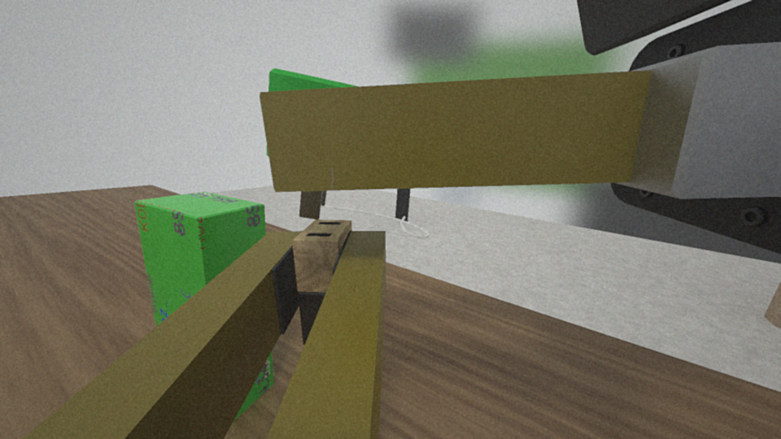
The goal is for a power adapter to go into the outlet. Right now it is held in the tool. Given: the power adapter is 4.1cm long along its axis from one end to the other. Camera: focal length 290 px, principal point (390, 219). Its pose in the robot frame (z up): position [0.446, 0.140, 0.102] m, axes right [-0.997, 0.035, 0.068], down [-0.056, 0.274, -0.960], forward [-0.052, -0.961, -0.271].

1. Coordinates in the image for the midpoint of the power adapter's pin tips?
(312, 210)

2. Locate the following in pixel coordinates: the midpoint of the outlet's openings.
(324, 228)

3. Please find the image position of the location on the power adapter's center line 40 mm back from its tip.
(325, 85)

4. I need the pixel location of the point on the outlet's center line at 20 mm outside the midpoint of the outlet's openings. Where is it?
(320, 171)

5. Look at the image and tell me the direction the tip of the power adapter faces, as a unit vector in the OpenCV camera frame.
[-0.20, 0.91, 0.38]

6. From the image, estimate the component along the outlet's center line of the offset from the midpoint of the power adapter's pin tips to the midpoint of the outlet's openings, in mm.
6 mm

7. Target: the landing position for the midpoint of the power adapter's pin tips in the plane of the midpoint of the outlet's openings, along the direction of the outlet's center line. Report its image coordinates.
(314, 228)

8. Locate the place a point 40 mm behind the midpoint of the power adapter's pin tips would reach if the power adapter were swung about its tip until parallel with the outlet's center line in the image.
(302, 84)

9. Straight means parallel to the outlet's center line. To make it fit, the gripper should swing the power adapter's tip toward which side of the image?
Right

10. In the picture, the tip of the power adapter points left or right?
left

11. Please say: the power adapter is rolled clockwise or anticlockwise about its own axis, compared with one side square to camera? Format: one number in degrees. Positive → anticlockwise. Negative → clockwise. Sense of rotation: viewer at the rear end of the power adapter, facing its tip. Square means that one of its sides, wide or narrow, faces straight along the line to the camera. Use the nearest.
-8

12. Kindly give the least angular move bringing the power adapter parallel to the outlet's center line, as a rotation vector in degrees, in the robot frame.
[6, 11, -1]

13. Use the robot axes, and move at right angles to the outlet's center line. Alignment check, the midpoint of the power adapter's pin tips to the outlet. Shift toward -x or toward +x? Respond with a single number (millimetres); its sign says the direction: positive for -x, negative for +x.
4

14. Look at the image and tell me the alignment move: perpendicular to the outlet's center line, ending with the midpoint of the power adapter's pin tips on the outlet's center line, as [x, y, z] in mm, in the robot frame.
[-3.6, 0.0, 0.3]

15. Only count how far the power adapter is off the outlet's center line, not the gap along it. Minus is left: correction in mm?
4 mm

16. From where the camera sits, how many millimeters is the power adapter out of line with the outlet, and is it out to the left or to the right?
4 mm, to the left

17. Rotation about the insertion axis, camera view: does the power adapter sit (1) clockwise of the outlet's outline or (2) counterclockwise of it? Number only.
2

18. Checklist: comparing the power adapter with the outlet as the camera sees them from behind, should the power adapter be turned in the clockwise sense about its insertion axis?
Yes

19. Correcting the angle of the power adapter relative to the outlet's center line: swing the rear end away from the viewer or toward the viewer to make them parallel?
away

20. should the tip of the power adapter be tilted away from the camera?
no

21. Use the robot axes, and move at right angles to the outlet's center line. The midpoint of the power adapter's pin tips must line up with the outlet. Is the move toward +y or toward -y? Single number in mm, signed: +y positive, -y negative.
0

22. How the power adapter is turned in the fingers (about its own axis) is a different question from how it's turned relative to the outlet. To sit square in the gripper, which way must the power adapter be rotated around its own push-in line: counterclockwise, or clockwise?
It must be rotated clockwise, by 9 degrees.

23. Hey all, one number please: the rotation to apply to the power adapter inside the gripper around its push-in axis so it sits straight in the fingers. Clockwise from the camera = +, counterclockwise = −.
9°

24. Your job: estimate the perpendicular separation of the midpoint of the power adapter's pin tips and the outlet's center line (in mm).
4 mm
